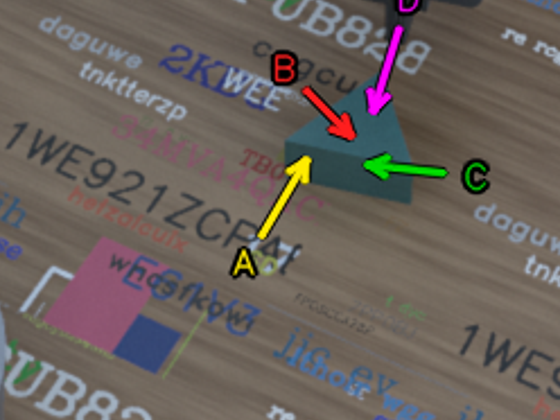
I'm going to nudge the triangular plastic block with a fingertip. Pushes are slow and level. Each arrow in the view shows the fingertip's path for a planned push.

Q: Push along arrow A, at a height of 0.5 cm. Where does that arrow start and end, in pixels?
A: From [261, 235] to [306, 160]

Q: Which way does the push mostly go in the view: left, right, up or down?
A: up

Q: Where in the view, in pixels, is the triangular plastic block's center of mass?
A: [359, 144]

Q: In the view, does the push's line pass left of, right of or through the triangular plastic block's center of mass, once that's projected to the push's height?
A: Left of it

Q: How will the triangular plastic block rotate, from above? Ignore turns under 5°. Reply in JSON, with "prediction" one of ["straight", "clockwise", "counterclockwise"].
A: {"prediction": "clockwise"}
